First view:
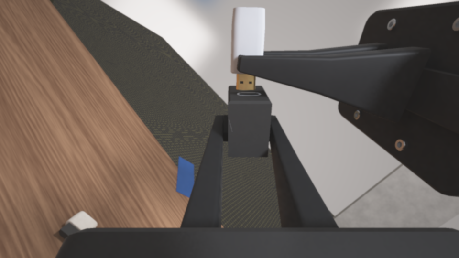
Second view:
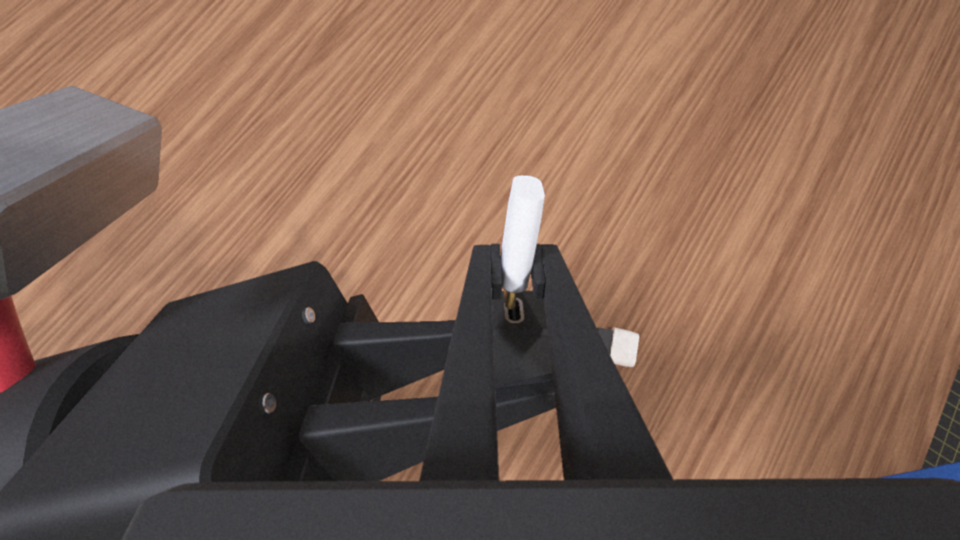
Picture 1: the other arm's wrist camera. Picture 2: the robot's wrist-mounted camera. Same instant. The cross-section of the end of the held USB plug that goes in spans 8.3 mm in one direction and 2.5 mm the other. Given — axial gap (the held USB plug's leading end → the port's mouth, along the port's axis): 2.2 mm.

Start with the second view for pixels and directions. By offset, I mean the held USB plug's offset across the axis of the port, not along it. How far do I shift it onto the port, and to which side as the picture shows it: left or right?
1.4 mm to the right
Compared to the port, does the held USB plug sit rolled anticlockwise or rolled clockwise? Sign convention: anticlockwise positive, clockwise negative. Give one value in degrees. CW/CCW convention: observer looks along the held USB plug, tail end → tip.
0
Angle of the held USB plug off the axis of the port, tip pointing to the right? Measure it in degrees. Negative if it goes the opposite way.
-6
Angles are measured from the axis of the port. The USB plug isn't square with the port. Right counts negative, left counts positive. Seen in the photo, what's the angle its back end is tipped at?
-6°
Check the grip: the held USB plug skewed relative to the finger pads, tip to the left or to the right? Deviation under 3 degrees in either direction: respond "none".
left
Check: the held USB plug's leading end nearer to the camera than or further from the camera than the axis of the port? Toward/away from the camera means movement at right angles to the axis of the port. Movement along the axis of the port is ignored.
further
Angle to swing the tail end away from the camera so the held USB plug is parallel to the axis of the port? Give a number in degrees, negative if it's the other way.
1
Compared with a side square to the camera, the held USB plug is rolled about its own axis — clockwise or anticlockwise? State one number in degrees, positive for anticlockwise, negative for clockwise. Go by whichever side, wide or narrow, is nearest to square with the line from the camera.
9
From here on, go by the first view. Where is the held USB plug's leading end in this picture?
(245,89)
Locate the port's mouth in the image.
(248,94)
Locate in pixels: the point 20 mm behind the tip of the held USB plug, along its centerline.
(247,40)
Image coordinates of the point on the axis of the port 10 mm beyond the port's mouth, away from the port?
(249,71)
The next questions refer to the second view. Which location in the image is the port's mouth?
(513,309)
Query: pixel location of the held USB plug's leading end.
(509,299)
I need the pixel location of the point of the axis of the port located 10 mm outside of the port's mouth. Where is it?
(515,278)
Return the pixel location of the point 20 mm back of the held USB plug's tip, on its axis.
(520,232)
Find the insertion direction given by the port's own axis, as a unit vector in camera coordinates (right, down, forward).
[0.01, 0.83, 0.56]
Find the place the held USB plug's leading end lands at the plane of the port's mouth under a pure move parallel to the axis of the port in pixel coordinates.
(508,306)
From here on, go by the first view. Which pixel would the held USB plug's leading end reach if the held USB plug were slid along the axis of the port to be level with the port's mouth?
(245,94)
